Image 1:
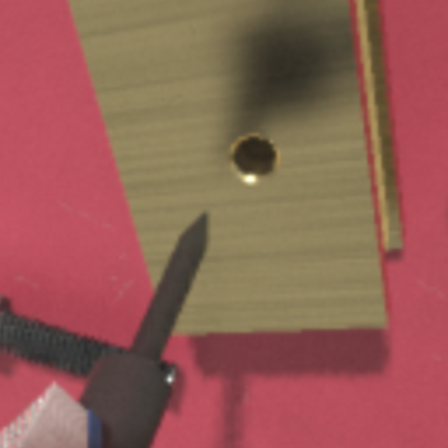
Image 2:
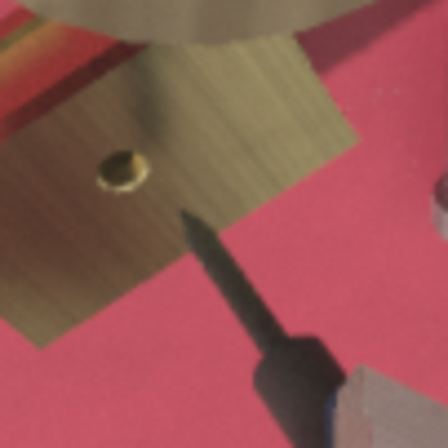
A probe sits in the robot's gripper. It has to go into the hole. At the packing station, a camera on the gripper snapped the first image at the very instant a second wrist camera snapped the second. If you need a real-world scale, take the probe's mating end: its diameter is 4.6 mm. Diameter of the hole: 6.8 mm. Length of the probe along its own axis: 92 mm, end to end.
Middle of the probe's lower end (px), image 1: [206, 212]
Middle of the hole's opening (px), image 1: [254, 159]
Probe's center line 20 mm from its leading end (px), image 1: [167, 302]
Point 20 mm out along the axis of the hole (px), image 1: [224, 230]
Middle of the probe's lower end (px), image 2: [181, 209]
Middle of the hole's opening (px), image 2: [122, 171]
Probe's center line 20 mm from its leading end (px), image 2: [238, 292]
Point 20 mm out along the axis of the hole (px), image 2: [155, 257]
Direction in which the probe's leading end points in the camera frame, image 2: [-0.50, -0.55, 0.67]
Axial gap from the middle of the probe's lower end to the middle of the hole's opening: 7.0 mm
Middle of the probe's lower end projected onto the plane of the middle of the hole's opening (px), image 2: [169, 181]
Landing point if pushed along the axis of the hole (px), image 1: [216, 189]

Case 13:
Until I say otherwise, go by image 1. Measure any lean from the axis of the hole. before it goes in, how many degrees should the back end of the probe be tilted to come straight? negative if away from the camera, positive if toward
+9°

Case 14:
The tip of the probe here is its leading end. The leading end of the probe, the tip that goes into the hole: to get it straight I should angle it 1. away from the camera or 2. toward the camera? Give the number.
1

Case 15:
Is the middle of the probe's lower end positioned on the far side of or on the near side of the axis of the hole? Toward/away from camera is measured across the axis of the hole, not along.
Far side

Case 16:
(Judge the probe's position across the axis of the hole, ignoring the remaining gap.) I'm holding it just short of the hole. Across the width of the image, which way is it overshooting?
To the left.

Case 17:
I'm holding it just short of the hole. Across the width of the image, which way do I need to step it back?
To the right.

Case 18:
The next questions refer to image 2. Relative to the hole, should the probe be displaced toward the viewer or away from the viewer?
Toward the viewer
